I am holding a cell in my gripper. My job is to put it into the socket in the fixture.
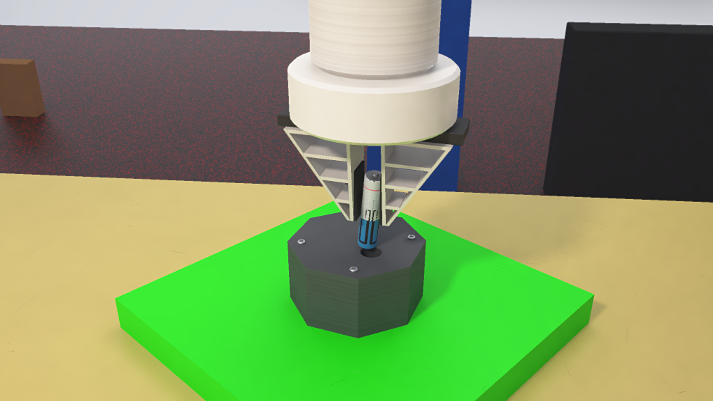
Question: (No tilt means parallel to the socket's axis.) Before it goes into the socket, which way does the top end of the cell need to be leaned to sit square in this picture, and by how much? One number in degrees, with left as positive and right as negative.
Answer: 5°
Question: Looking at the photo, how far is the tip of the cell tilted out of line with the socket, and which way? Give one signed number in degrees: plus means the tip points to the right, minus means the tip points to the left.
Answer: -5°
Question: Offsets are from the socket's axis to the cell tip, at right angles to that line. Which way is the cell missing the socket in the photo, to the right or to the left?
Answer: It's missing it to the left.
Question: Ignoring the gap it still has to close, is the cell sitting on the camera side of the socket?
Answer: No
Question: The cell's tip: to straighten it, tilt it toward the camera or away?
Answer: Toward, by 9°.
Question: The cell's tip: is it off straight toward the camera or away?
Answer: Away, by 9°.
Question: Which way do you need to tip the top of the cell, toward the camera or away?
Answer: away
